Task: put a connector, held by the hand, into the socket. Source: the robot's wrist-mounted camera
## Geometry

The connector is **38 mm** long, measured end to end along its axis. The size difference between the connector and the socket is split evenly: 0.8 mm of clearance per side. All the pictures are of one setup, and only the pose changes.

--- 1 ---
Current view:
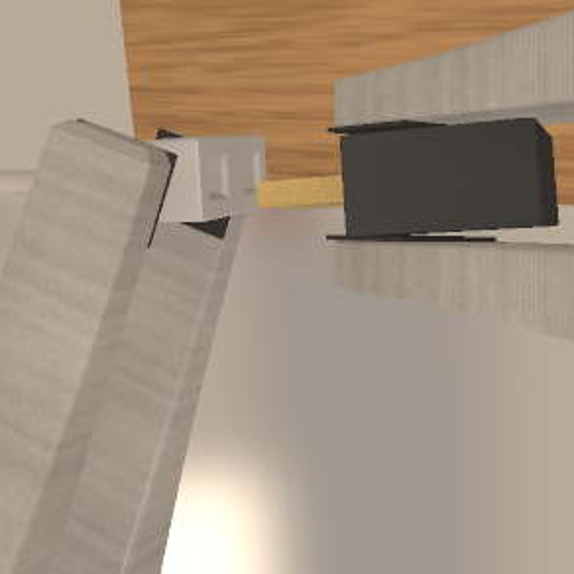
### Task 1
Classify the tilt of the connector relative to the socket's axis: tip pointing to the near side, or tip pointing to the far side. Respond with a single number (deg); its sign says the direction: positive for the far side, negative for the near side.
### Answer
-3
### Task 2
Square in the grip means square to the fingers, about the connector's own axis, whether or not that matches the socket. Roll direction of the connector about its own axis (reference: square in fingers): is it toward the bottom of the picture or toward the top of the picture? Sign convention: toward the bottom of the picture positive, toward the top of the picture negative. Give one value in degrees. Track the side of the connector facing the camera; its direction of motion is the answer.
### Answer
0
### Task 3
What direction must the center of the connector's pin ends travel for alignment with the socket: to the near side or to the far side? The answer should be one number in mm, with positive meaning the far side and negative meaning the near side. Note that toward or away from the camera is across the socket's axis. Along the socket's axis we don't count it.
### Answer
3.8
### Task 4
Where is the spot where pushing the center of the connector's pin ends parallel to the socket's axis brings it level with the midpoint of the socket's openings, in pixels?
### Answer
[225, 198]

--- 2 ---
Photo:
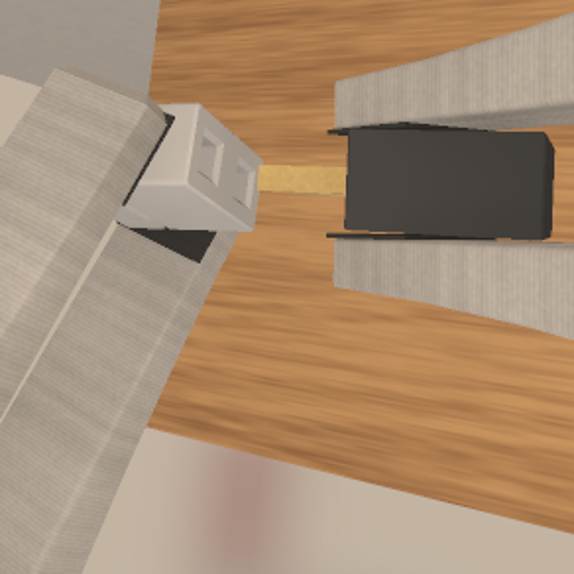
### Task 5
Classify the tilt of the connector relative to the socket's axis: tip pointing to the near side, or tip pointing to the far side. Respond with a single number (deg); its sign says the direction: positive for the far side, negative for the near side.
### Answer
-4
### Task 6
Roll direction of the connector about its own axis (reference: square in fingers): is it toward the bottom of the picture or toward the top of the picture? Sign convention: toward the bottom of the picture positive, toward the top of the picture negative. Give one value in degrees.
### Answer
0
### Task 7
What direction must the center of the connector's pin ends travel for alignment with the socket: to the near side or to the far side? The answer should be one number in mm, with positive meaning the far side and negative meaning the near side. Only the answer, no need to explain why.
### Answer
-2.1
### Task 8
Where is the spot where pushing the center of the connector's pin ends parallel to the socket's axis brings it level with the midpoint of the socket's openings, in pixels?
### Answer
[234, 179]

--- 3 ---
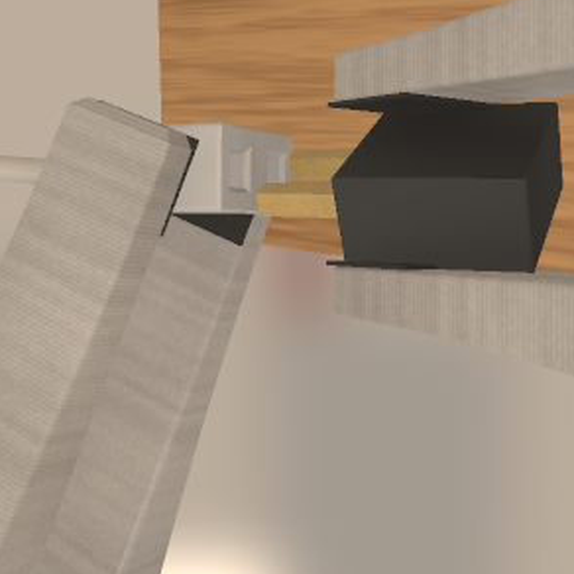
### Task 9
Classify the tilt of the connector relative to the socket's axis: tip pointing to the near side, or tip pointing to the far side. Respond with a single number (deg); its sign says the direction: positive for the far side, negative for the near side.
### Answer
0
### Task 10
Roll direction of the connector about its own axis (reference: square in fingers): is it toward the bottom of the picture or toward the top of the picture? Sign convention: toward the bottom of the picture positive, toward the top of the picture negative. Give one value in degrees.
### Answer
28
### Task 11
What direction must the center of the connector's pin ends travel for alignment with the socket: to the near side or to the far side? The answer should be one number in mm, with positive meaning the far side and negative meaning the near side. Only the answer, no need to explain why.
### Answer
-2.7
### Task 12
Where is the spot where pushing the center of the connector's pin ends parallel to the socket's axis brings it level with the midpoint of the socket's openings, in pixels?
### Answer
[267, 181]

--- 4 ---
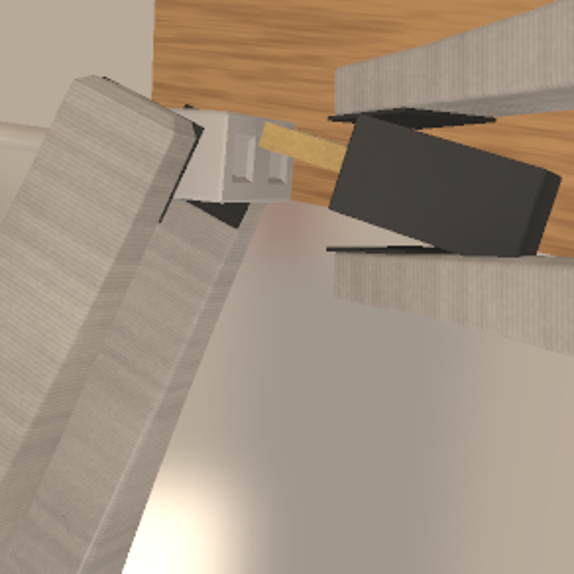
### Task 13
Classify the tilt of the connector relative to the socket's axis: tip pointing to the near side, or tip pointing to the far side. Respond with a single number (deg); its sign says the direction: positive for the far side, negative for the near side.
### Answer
-3
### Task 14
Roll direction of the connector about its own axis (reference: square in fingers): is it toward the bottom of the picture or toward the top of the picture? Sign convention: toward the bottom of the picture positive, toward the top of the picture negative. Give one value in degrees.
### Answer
1
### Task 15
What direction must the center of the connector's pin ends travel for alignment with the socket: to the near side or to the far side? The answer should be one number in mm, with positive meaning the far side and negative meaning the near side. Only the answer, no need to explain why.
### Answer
-4.0
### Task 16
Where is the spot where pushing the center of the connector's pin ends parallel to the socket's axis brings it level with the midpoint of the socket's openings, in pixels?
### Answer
[275, 137]

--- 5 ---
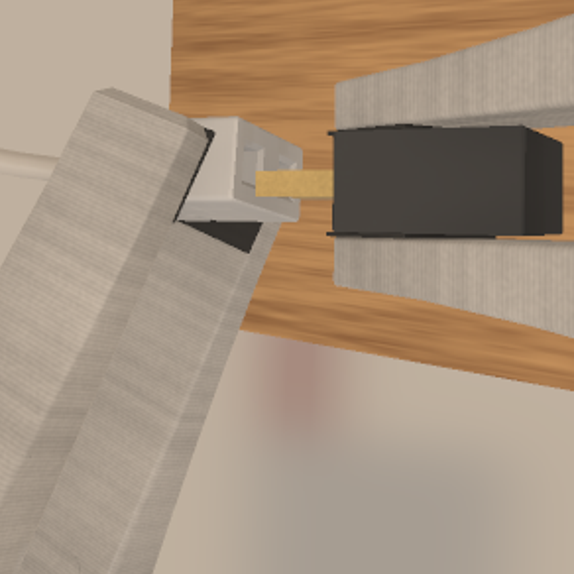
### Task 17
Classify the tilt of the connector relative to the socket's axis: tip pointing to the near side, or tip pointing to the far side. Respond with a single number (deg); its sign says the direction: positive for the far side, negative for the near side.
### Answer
1
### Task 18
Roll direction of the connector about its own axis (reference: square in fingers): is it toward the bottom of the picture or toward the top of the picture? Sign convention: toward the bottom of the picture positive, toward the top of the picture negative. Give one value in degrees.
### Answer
0
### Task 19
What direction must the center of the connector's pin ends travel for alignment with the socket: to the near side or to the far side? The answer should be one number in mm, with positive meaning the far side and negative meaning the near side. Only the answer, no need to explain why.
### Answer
2.1
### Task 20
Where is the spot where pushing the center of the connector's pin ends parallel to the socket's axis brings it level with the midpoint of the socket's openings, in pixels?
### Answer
[264, 185]

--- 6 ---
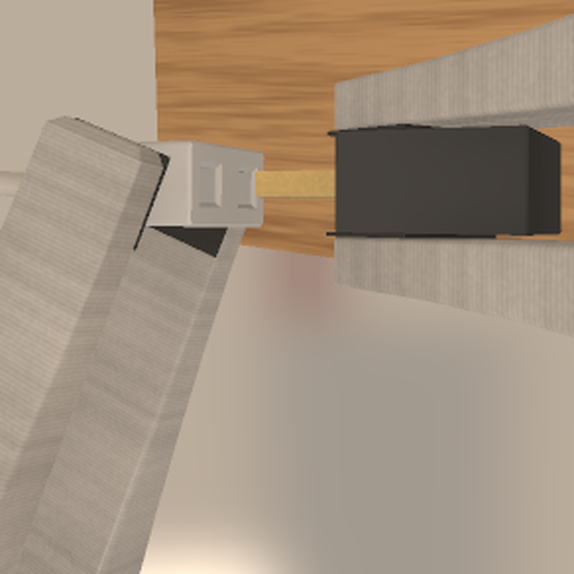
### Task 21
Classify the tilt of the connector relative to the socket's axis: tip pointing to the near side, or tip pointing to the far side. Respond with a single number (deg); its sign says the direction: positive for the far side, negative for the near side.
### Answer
0
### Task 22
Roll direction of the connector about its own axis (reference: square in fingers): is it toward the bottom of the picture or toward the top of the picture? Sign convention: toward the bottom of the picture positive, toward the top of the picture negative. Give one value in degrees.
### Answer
0
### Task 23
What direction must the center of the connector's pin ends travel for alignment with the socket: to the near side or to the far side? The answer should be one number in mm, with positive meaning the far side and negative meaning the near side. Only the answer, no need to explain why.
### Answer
0.0
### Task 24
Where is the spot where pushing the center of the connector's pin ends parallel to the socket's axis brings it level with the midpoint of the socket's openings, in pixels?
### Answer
[230, 186]
